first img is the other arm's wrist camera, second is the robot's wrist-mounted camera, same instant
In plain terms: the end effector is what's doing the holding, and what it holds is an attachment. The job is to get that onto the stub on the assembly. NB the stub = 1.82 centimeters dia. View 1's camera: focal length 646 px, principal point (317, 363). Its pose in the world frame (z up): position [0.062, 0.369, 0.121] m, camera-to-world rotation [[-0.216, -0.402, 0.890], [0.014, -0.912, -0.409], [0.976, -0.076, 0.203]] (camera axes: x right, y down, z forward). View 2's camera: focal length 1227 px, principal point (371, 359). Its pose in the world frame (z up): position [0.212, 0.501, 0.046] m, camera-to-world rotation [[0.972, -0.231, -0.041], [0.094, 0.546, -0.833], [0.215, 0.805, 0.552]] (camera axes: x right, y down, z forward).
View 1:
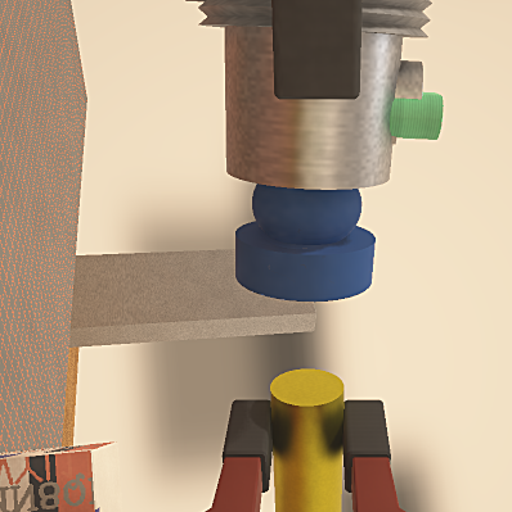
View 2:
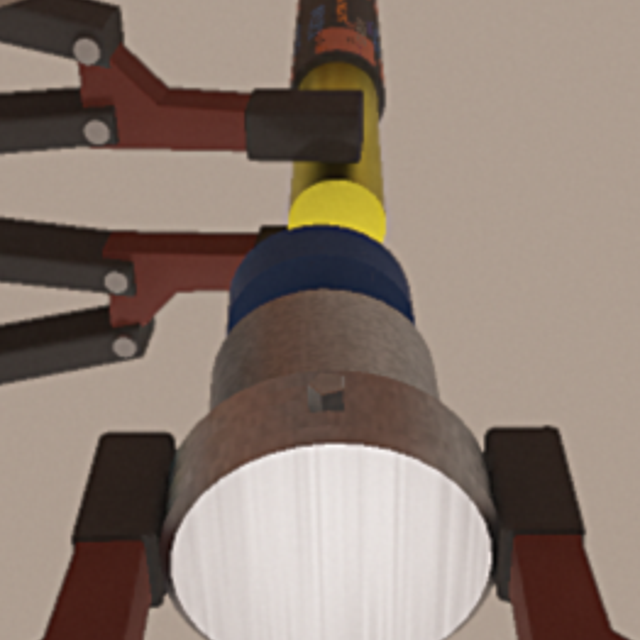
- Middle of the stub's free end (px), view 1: (307, 386)
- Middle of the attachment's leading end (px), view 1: (303, 278)
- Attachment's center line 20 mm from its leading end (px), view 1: (307, 185)
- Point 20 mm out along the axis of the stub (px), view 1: (306, 311)
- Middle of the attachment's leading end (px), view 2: (320, 303)
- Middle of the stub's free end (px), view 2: (337, 225)
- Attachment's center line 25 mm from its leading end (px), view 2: (324, 394)
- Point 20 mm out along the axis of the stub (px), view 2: (337, 278)
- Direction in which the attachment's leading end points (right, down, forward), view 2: [-0.06, -0.58, 0.82]
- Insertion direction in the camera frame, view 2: [-0.02, -0.54, 0.84]
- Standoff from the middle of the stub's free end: 29.3 mm
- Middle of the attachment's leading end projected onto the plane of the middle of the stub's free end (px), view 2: (322, 223)
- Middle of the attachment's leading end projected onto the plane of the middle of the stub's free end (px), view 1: (305, 392)

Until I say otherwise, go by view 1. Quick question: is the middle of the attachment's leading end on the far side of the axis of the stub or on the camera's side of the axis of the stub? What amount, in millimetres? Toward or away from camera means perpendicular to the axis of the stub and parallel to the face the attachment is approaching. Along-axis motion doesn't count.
2.7 mm to the camera's side

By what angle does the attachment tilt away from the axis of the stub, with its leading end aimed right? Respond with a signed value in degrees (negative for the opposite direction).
-2.8

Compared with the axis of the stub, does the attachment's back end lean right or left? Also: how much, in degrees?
2.8° right

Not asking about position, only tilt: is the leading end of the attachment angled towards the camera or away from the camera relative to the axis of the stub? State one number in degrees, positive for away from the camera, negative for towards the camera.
-2.0

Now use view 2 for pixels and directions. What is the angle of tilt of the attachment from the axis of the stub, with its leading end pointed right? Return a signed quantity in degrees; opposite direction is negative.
-2.2
